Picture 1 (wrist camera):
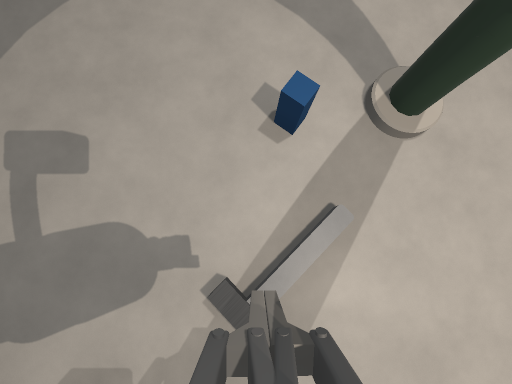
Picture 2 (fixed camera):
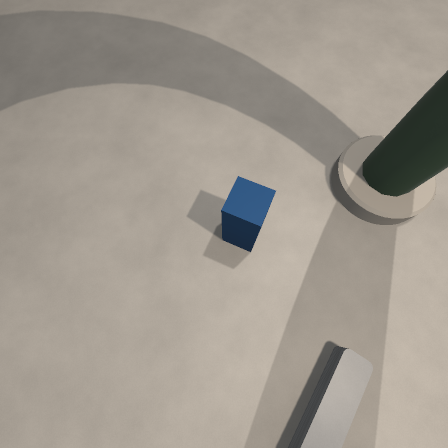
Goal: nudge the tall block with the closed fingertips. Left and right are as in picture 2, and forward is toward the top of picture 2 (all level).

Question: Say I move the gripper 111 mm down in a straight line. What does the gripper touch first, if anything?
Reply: Nothing
